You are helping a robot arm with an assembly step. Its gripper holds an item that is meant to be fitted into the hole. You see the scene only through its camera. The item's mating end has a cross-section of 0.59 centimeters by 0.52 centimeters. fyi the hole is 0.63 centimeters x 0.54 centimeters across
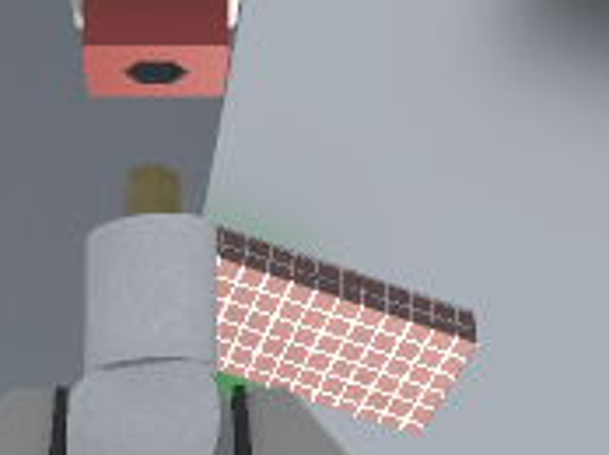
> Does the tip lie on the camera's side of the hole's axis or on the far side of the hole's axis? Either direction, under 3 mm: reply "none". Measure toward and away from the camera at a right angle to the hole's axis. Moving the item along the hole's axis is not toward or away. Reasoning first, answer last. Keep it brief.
Tip at [151, 177], hole at [155, 72]
Gap along the axis ≈ 12.0 mm
Pushed straight in, it lands at [150, 66]
Its miss has a component of 6.2 px towards the camera
Scale that way ≈ 3.75 px/mm
Offset = 6.2 / 3.75 = 1.7 mm
=> none

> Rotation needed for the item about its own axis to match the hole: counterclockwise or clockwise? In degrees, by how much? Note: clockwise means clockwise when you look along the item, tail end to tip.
Unclear from this view: somewhere between 38° clockwise and 10° clockwise. I'd look again from closer, or from another side.

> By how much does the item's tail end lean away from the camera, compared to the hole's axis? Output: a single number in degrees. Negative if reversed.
-15
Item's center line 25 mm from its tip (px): [150, 406]
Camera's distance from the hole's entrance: 14.0 cm
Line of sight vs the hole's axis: 68°
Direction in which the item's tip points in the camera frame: [0.00, -0.90, 0.44]
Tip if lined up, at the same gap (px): [155, 182]
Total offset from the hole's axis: 1.7 mm
